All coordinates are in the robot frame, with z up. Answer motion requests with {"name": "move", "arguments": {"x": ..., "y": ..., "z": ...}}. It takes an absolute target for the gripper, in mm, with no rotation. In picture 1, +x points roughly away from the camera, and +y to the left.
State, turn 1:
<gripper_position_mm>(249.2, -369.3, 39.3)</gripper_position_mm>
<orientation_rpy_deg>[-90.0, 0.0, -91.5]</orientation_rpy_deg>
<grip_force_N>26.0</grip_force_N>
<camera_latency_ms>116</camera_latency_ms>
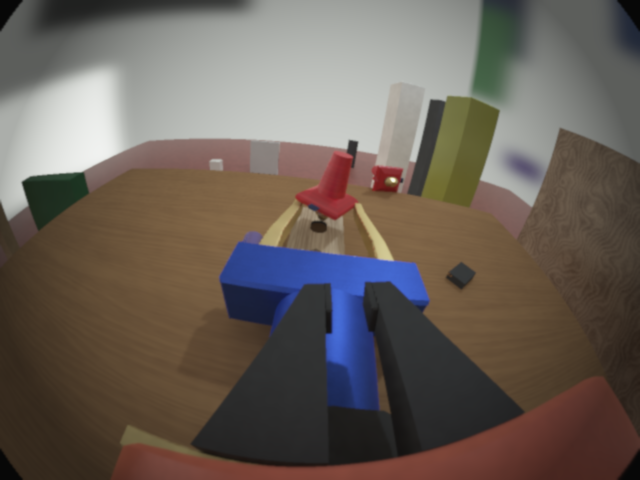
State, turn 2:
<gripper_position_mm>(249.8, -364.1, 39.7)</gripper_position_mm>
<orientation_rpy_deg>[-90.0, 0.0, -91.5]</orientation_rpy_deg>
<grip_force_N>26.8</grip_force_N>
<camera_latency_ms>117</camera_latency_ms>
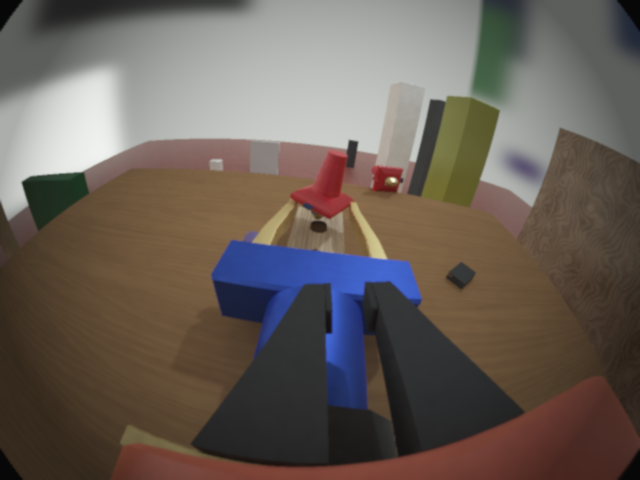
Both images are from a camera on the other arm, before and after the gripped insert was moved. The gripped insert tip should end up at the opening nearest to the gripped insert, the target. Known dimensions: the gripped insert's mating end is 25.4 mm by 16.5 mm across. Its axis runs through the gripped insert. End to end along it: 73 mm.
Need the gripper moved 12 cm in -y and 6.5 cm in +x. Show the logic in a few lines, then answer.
Now at (249.8, -364.1, 39.7)
Move by (65.0, -120.0, 0.0)
x: 249.8 + 65.0 = 314.8
y: -364.1 - 120.0 = -484.1
z: 39.7 + 0.0 = 39.7
=> {"name": "move", "arguments": {"x": 314.8, "y": -484.1, "z": 39.7}}
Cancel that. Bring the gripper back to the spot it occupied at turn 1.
{"name": "move", "arguments": {"x": 249.2, "y": -369.3, "z": 39.3}}
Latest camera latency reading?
117 ms
